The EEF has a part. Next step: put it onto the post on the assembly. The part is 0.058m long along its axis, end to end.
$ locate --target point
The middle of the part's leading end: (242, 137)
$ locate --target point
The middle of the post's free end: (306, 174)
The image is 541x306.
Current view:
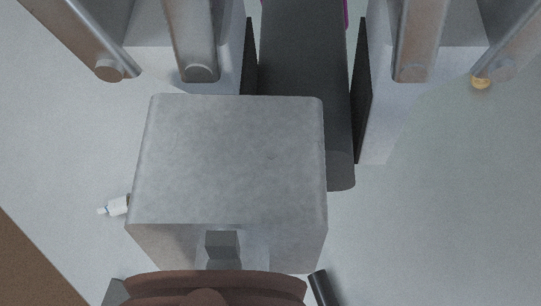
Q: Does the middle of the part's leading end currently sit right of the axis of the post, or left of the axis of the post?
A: left

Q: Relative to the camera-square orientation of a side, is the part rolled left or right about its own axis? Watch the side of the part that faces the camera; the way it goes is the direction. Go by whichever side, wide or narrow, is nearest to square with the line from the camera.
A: left

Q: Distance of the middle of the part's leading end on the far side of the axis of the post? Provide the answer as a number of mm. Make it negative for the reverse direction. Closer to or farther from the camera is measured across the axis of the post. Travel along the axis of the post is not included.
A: -17.8

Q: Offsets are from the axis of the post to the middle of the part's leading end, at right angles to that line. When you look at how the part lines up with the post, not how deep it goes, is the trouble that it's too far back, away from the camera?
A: No

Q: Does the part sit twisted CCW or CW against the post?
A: It sits twisted 12° CW.

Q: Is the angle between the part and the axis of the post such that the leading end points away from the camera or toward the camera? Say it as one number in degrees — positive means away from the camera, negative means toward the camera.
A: 1

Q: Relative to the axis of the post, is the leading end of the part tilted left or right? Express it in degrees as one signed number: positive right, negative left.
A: -1

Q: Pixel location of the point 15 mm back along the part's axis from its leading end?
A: (237, 211)

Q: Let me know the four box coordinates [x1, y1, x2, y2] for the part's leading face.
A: [147, 91, 323, 171]

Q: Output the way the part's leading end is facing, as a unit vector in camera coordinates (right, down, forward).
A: [-0.02, -0.85, 0.53]

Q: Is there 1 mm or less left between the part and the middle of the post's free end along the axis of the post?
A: yes

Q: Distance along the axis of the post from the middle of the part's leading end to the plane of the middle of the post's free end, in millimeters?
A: 0.7 mm

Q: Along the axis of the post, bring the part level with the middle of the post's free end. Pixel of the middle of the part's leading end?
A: (242, 134)

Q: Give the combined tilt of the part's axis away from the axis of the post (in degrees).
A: 2
